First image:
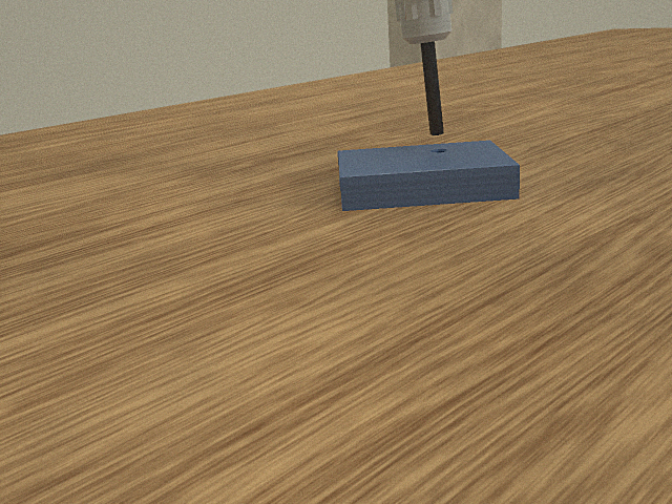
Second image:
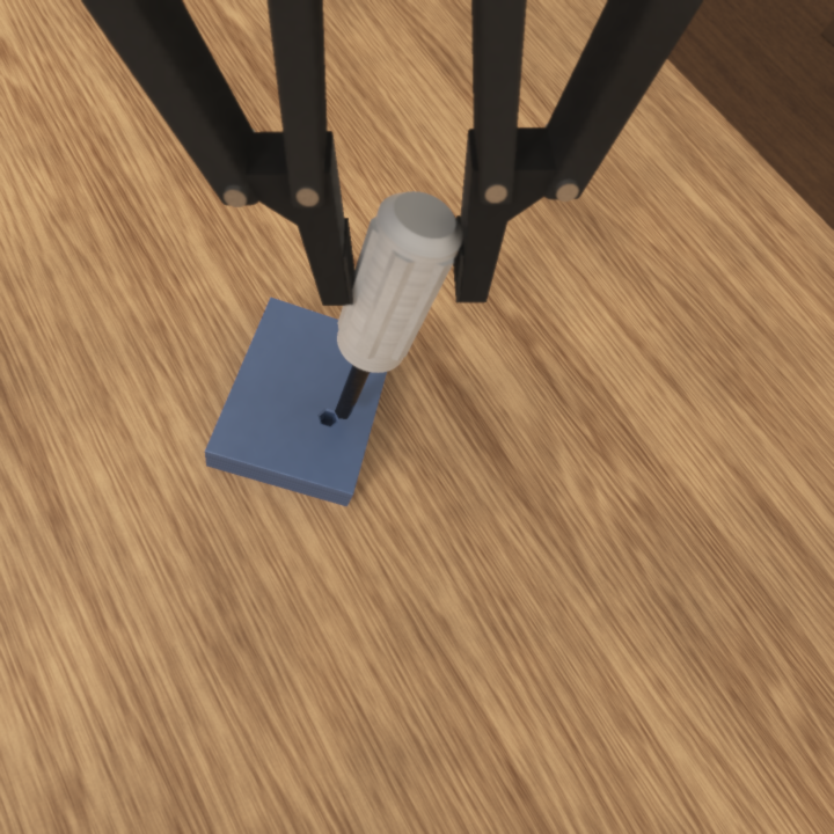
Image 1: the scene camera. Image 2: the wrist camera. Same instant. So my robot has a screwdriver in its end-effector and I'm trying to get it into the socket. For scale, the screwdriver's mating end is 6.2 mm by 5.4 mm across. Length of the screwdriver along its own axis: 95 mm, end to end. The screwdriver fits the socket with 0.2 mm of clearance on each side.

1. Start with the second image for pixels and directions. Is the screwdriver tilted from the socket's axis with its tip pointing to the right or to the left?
Left
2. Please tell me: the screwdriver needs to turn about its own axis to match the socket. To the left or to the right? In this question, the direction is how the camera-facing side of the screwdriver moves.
Left
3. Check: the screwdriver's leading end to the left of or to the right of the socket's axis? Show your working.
Tip at (342, 413), socket at (328, 417)
Gap along the axis ≈ 6.5 mm
Pushed straight in, it lands at (340, 420)
Its miss has a component of 12.0 px to the right
Scale that way ≈ 2.68 px/mm
Offset = 12.0 / 2.68 = 4.5 mm
Answer: Right
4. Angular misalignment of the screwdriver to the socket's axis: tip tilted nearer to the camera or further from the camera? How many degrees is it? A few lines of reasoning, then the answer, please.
If it were straight, the screwdriver would be seen about 28° from end-on
It's seen about 32° from end-on
Its top leans 32 - 28 = 4° further from the camera, so its tip points nearer to the camera
Answer: 4 degrees nearer
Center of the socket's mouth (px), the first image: (439, 150)
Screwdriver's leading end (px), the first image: (437, 134)
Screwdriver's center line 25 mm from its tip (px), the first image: (431, 77)
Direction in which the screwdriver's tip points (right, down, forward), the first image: [0.14, 0.95, 0.29]
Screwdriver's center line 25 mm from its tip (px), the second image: (358, 375)
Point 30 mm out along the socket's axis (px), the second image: (340, 378)
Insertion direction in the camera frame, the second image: [-0.26, 0.44, 0.86]
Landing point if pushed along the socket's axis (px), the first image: (437, 148)
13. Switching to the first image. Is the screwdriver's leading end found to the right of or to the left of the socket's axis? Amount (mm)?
0.8 mm left
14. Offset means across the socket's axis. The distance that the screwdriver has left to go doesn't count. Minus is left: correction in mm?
0.8 mm
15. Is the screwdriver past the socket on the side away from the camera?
Yes
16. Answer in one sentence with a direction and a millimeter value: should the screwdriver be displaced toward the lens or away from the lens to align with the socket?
It should be displaced 4.4 mm toward the lens.
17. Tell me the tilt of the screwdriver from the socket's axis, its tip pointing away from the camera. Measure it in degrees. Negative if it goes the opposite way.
-1
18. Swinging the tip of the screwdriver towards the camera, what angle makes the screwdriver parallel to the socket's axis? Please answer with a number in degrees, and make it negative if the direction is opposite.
-1
